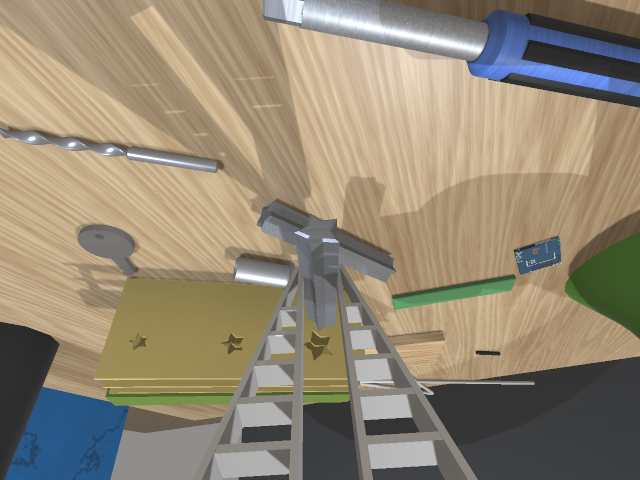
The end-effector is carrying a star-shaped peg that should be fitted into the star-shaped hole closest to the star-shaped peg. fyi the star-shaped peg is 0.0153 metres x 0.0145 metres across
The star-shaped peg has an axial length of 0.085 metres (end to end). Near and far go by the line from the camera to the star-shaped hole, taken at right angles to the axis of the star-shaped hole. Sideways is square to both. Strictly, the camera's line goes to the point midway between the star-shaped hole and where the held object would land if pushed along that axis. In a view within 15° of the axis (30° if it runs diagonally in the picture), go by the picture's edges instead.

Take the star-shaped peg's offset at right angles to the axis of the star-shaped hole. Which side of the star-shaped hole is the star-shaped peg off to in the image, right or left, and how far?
Left, 5 mm

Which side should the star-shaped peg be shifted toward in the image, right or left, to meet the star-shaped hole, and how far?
Right, 5 mm

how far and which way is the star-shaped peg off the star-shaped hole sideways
5 mm left

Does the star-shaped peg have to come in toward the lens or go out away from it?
in

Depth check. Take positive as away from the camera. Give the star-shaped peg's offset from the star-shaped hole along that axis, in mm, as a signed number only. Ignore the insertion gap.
+1

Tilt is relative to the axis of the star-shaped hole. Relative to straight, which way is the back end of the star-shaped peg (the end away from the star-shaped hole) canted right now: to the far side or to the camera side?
Camera side

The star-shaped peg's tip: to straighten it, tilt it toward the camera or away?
Toward, by 11°.

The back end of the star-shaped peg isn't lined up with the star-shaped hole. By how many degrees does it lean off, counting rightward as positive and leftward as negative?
-10°
